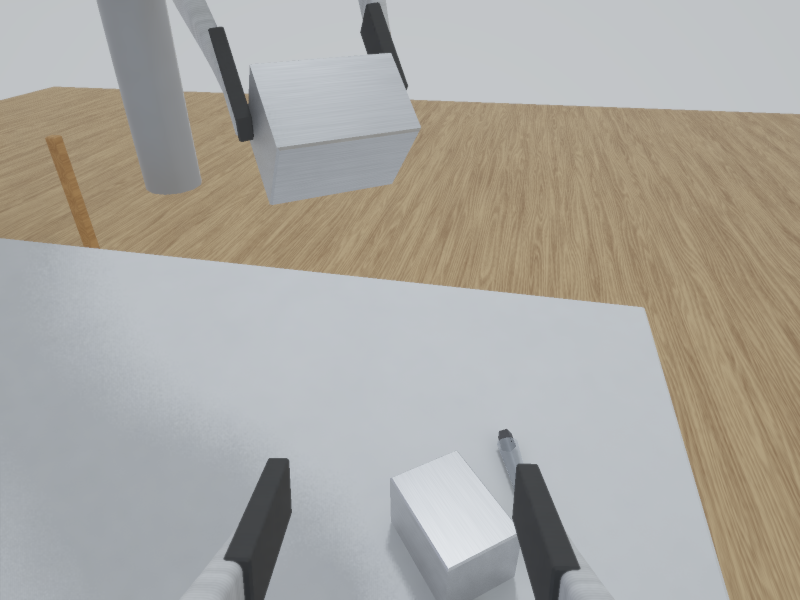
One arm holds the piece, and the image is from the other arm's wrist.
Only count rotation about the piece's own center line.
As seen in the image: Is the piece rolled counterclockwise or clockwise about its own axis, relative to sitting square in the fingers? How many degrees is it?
Clockwise, 7.0°
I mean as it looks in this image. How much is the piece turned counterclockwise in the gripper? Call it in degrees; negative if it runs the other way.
-7.0
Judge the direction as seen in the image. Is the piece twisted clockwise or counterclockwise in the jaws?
Clockwise
